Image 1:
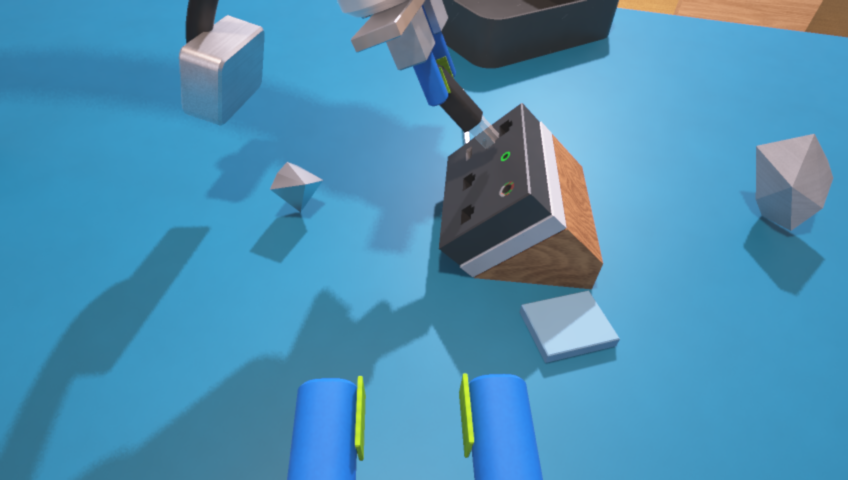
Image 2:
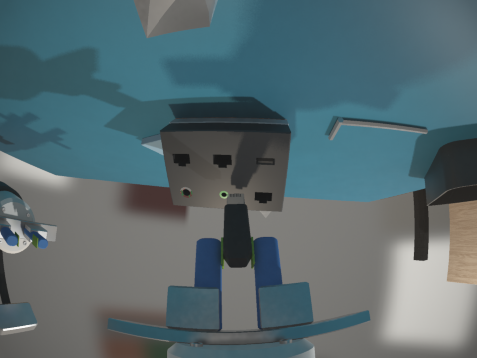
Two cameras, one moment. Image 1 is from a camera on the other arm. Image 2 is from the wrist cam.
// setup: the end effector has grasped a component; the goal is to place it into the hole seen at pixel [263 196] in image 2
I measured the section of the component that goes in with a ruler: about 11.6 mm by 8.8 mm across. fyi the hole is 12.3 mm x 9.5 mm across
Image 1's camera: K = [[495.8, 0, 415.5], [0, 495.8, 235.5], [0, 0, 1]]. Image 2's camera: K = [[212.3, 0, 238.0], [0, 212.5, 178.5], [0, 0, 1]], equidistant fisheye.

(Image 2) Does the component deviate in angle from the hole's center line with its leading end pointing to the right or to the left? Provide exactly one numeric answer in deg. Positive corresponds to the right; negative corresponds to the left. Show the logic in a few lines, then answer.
Leading end at [235, 197]
50 mm back along its center line: [237, 254]
If it were straight, that would be at [224, 254]
The difference has a component of 13.5 px to the right
At about 2.02 px/mm, that's 13.5 / 2.02 = 6.7 mm
Its rear end leans asin(6.7 / 50) = 8° that way, so its leading end points to the left
Final answer: -8

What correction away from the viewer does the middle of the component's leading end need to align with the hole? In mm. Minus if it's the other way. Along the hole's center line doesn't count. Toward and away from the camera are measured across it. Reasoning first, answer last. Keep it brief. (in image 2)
Image 2: leading end at [235, 197], hole at [263, 196]
Image 1: leading end at [491, 141], hole at [504, 128]
Let g be the gap along the axis, d the offset away from image 2's camera, and s the offset to the right in image 2
s ≈ -19.4 mm
In image 2 it looks 0.6 mm out along the axis: 0.57 g + 0.82 d + 0.09 s = 0.6
In image 1 it looks -0.2 mm out along the axis: 0.9 g - 0.18 d + 0.4 s = -0.2
Solving: g = 7.9 mm, d = -2.6 mm
Final answer: +2.6
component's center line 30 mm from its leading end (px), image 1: [456, 103]
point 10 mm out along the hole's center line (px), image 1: [493, 117]
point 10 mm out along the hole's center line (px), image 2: [263, 205]
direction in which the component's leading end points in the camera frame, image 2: [-0.03, -0.50, 0.87]
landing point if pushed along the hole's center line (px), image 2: [236, 191]
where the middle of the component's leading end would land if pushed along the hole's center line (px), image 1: [500, 150]

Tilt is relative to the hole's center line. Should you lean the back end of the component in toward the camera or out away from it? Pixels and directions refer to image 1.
toward

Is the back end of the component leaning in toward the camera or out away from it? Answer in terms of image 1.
away
